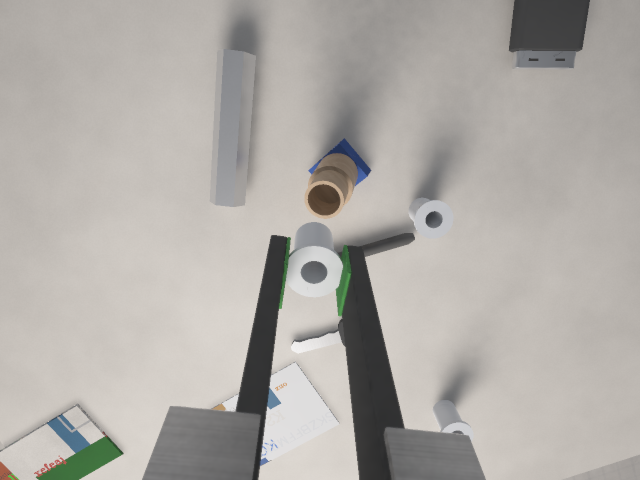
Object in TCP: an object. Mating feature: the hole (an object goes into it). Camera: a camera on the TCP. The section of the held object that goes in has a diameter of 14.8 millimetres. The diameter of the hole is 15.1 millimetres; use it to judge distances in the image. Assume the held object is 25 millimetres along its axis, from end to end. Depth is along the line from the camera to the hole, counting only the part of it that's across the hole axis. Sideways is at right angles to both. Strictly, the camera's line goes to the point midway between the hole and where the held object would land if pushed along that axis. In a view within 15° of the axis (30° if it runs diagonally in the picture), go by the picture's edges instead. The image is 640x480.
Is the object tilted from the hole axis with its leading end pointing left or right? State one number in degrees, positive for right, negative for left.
-11

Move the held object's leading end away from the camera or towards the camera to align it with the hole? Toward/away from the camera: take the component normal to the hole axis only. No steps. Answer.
towards

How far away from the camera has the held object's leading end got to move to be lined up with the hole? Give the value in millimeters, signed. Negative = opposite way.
-3

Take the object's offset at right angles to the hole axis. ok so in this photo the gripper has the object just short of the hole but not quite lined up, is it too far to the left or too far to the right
too far to the right

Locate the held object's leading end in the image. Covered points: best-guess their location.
[313, 239]

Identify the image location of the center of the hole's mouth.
[323, 200]

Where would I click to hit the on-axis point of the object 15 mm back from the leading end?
[313, 258]

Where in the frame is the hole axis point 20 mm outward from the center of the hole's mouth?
[315, 216]

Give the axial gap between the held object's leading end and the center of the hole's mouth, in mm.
33

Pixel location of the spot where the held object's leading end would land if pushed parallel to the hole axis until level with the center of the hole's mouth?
[327, 208]
